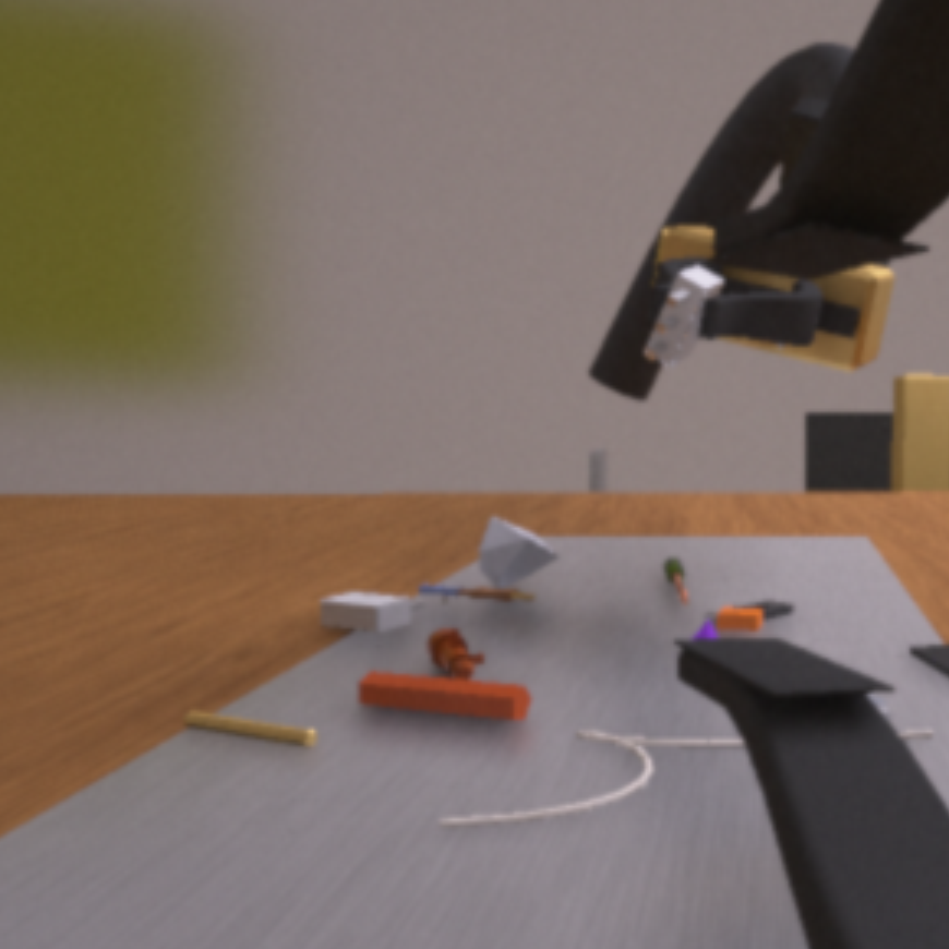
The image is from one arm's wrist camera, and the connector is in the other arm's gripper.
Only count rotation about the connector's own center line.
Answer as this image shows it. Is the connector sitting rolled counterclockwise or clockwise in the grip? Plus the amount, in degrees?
clockwise, 16.6°

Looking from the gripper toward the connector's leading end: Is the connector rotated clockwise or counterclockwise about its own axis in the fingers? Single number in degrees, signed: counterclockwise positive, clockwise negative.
+16.6
